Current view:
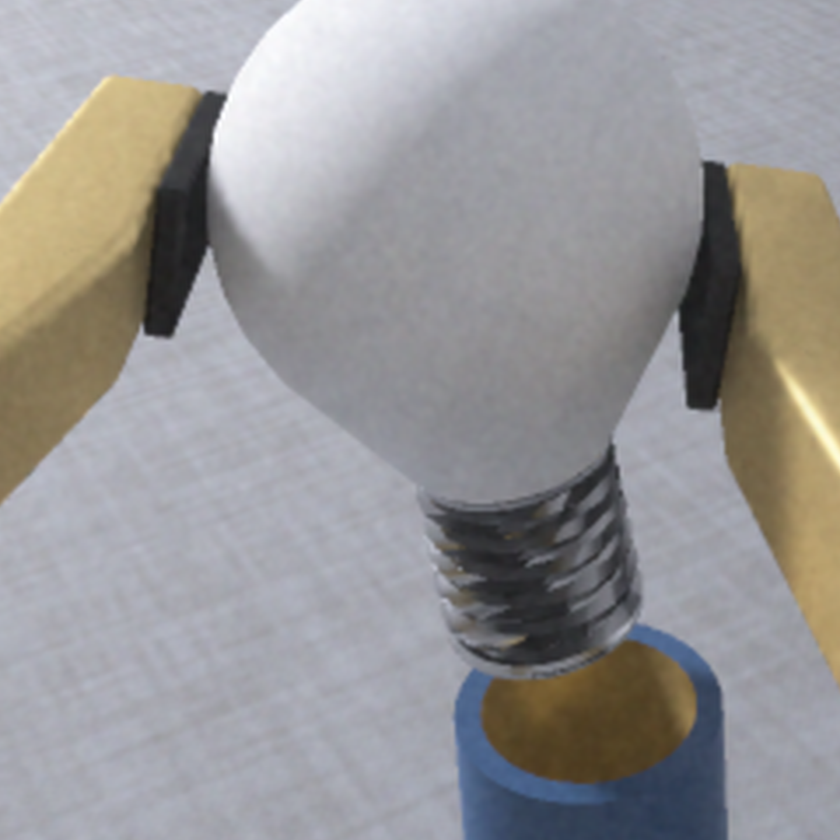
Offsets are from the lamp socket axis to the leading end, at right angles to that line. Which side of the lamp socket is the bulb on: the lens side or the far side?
the far side

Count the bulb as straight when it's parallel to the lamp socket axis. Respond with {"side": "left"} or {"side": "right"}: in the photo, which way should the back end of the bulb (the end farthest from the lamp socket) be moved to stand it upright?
{"side": "right"}

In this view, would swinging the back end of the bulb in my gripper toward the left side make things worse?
Yes

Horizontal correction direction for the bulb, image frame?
right

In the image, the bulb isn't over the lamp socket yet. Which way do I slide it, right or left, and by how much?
Right, 3.0 mm

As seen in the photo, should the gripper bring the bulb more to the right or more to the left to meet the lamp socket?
It should bring it more to the right.
